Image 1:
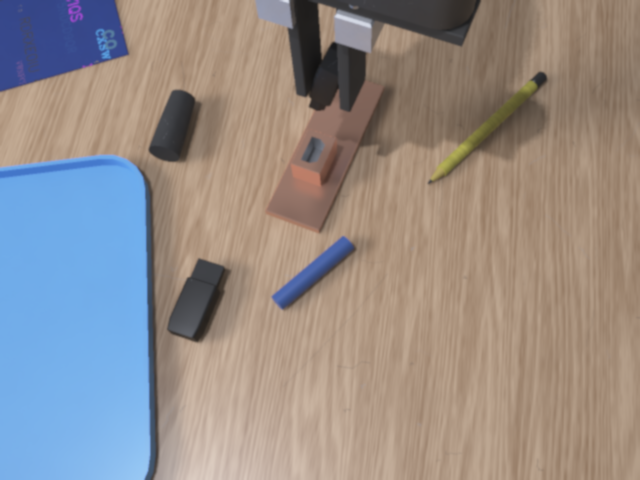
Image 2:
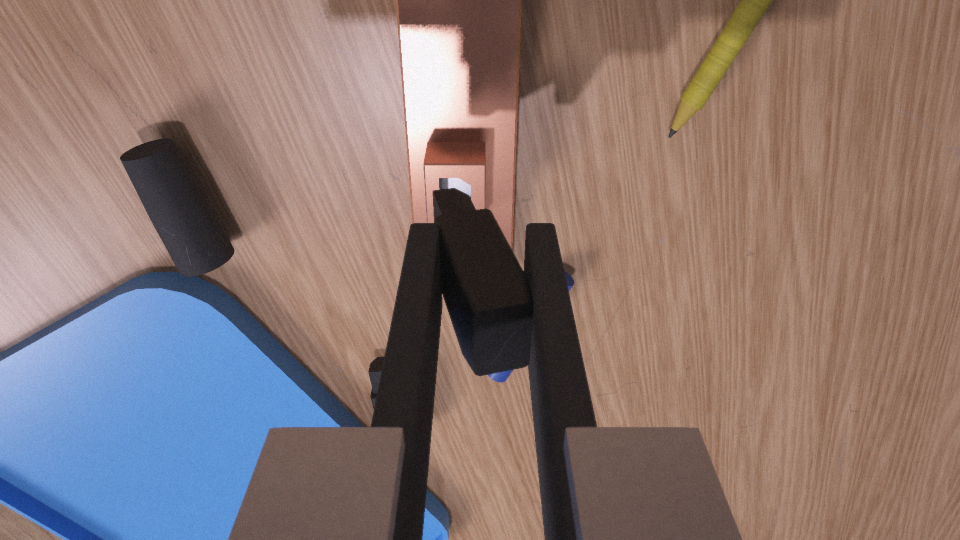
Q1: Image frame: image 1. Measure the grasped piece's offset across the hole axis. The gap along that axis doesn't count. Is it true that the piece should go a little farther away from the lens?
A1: No

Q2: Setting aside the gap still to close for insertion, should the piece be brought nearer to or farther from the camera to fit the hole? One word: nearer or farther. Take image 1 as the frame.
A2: nearer

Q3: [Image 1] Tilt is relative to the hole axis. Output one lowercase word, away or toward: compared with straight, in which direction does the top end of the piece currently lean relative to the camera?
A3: toward

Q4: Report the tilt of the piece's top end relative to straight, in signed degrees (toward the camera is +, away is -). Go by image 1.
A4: +9°

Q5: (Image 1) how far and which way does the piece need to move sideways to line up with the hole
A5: 6.9 mm left

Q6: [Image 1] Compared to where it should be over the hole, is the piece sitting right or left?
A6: right

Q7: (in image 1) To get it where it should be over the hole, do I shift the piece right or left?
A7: left

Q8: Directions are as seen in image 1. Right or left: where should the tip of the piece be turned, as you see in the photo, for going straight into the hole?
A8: right

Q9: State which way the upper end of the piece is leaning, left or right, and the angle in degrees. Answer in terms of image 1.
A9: Right, 12 degrees

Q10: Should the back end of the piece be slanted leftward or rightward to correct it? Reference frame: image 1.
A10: It should be slanted leftward.
